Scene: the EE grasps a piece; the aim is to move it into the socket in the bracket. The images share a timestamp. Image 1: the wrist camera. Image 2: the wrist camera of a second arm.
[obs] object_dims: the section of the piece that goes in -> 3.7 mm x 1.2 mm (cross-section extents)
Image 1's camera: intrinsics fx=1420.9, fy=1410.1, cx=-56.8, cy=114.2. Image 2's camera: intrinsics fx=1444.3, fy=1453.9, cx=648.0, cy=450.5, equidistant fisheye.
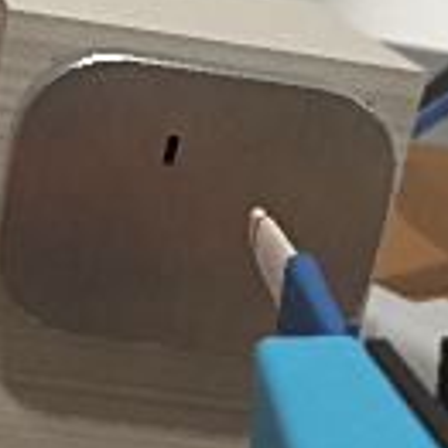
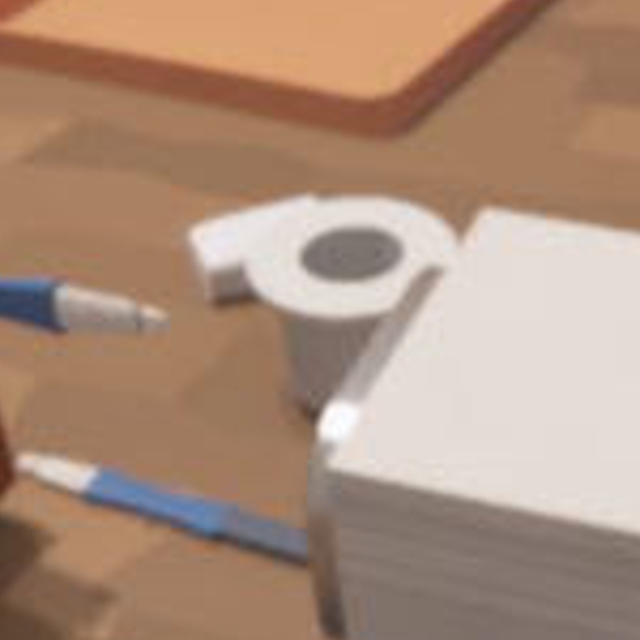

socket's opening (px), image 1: [170, 151]
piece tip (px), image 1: [253, 220]
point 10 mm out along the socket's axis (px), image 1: [189, 177]
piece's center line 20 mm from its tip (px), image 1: [306, 314]
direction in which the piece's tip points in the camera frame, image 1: [-0.01, -0.32, 0.95]
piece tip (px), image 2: [164, 324]
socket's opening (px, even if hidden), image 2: [392, 380]
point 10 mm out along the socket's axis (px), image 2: [317, 366]
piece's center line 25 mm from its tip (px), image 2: [12, 300]
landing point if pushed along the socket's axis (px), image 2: [388, 367]
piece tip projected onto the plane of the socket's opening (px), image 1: [182, 130]

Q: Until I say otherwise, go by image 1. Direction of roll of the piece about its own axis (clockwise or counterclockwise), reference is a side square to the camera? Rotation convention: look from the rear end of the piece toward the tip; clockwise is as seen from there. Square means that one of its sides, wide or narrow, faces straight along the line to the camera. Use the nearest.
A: clockwise

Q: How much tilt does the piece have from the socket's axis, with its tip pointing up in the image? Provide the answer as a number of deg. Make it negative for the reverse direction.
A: 3

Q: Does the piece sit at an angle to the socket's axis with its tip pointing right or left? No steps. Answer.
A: right

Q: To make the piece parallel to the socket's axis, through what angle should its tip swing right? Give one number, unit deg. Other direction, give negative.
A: -2

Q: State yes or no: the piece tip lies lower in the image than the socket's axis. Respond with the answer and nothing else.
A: no

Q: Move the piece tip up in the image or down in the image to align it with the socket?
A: down
